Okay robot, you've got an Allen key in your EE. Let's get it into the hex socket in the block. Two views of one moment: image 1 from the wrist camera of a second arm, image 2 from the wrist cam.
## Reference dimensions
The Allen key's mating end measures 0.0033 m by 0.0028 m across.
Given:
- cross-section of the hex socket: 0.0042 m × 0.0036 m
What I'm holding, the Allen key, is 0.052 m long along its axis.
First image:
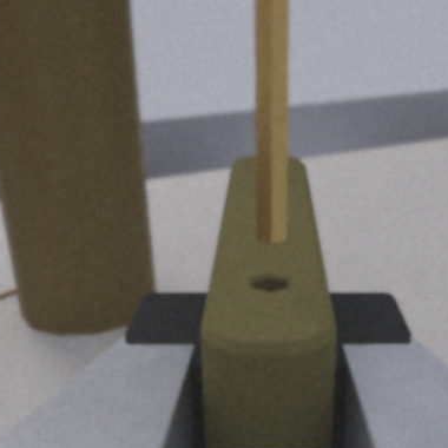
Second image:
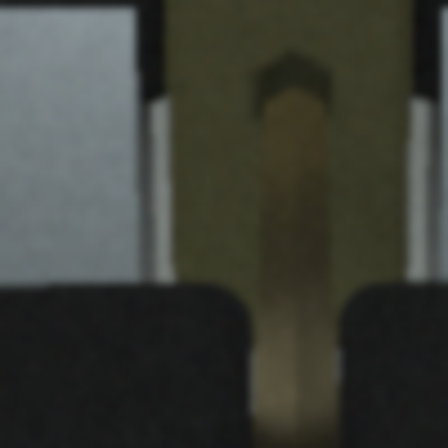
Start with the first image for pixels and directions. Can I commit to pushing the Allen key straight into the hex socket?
Yes. It's lined up and straight, so guide it straight in.
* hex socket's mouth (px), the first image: (271, 282)
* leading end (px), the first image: (271, 239)
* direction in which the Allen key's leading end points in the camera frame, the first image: [-0.01, 0.90, 0.43]
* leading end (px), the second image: (294, 119)
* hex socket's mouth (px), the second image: (294, 96)
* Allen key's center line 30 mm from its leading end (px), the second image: (296, 343)
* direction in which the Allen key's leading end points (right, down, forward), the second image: [-0.04, -0.35, 0.93]
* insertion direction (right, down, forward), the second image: [-0.04, -0.35, 0.93]
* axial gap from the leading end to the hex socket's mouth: 4.3 mm
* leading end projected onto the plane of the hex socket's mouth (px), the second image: (294, 94)
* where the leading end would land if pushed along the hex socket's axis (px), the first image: (271, 281)
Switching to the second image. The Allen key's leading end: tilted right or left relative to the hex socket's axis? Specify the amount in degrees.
0 degrees
